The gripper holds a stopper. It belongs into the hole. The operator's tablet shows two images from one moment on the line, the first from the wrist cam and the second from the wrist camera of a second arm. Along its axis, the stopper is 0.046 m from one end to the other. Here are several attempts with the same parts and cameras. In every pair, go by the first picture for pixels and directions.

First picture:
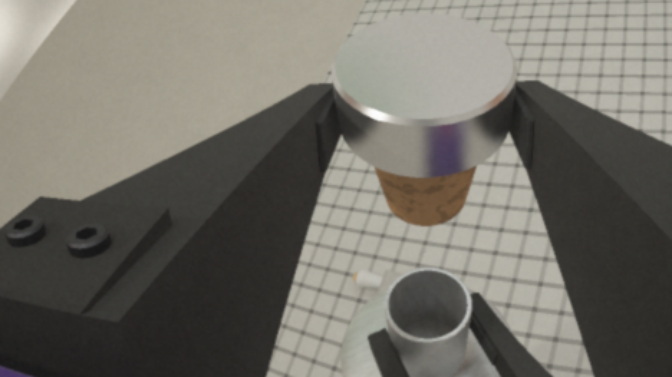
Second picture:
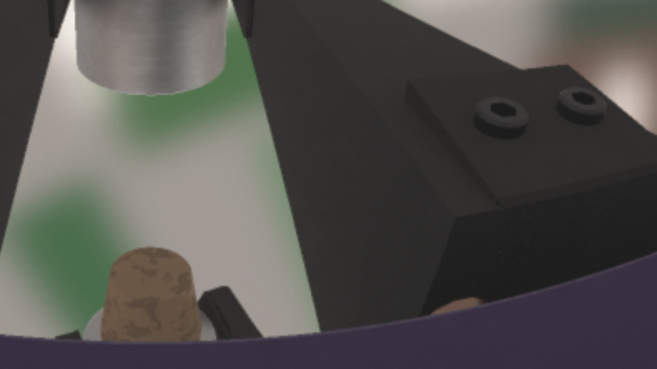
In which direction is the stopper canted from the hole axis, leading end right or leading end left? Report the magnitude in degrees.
0 degrees
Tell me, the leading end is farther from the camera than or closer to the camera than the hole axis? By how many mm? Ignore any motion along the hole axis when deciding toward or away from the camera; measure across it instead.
0.0 mm
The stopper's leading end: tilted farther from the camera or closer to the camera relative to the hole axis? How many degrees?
0 degrees
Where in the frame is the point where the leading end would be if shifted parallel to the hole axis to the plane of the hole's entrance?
(427, 303)

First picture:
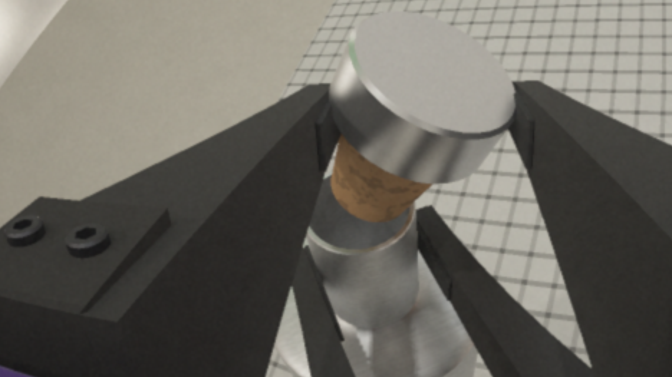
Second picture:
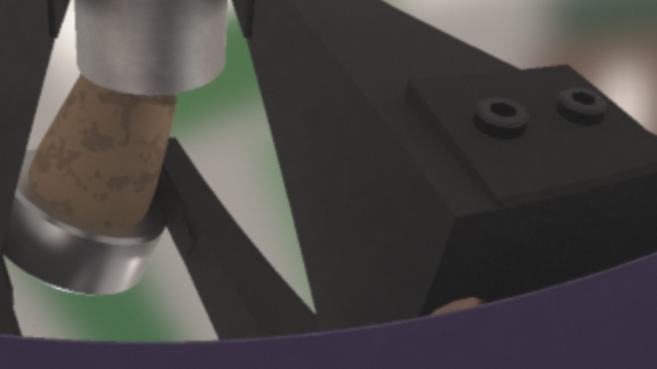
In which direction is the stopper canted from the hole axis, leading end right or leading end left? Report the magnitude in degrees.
23 degrees left
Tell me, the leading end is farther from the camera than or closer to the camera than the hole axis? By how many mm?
1.2 mm farther
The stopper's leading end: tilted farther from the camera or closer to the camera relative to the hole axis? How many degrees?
6 degrees farther
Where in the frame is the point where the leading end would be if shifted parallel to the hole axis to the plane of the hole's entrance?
(371, 200)

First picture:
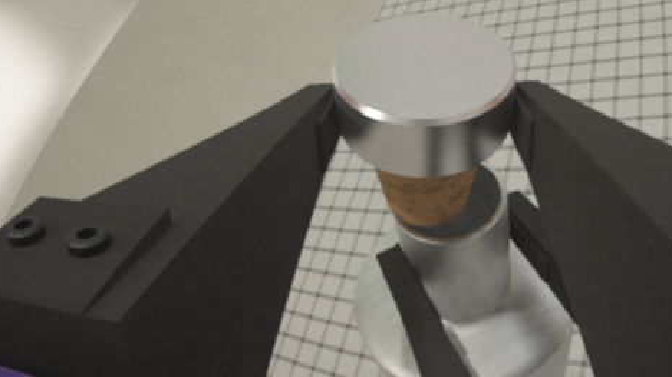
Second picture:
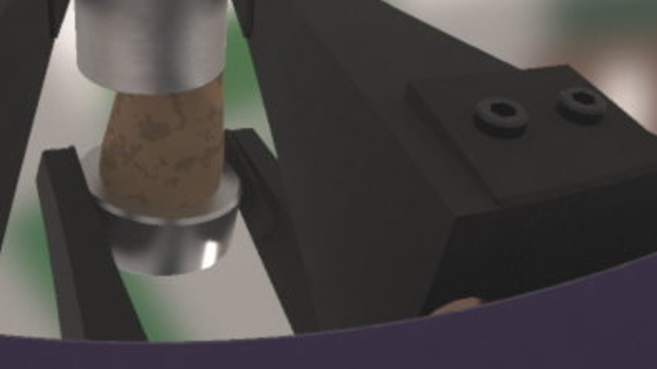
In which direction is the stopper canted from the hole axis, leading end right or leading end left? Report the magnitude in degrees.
7 degrees left
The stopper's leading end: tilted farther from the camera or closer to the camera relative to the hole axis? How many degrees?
2 degrees farther
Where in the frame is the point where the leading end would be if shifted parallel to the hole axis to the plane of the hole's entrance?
(426, 197)

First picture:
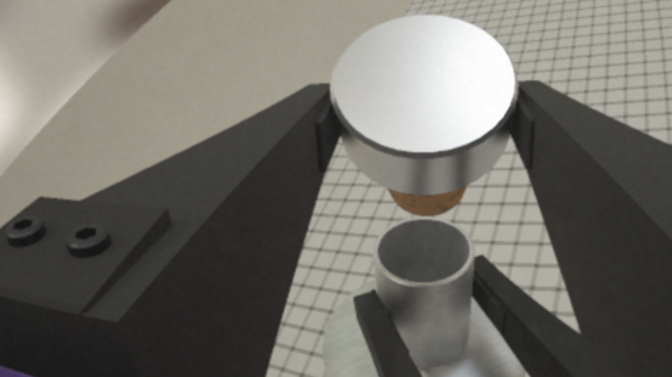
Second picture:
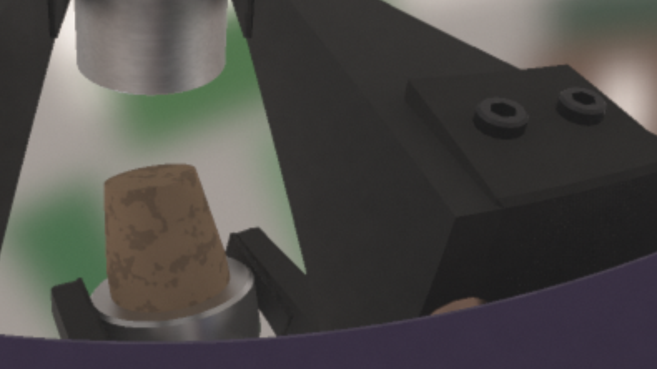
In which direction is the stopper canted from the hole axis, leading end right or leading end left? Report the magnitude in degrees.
1 degree right
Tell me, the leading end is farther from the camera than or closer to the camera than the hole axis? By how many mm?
2.6 mm closer
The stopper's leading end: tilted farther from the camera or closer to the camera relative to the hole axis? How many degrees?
23 degrees farther
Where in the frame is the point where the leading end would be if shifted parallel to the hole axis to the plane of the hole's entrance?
(428, 254)

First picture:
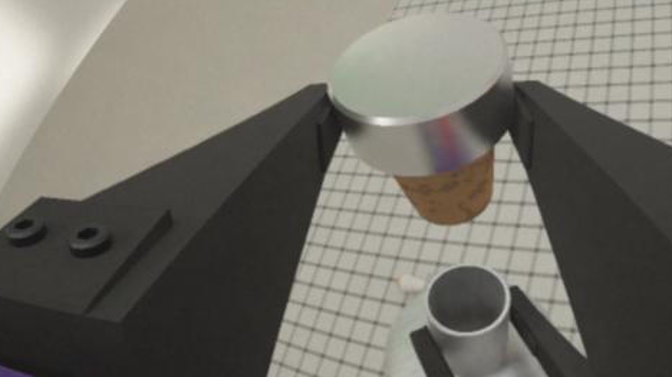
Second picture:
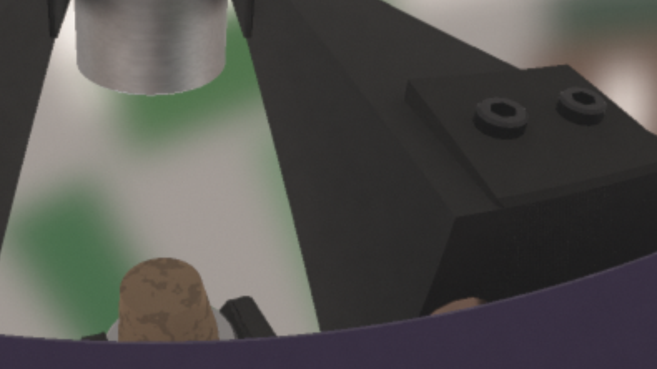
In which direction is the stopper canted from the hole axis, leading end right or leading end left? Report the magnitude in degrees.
7 degrees right
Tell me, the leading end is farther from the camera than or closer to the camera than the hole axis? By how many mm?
3.9 mm closer
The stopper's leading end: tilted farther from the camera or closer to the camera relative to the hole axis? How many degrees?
1 degree closer
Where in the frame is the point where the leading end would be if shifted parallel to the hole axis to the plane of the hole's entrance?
(464, 307)

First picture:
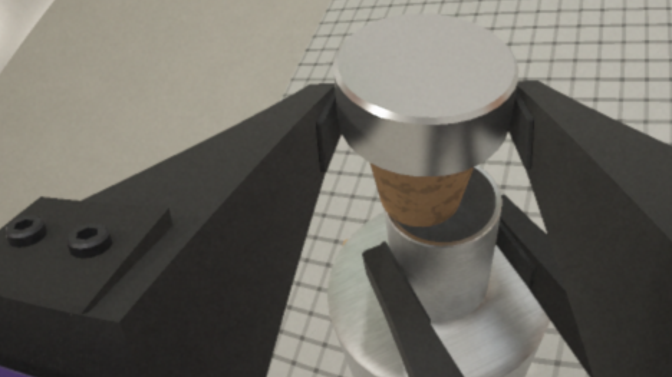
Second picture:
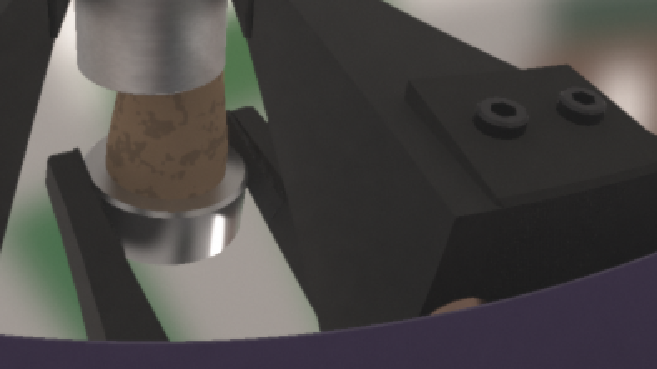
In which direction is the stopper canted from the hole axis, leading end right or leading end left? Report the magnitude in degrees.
3 degrees left
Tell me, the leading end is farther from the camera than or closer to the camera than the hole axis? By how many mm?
0.7 mm farther
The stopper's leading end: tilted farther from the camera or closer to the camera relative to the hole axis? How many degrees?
1 degree closer
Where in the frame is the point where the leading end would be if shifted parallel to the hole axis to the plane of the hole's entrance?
(420, 196)
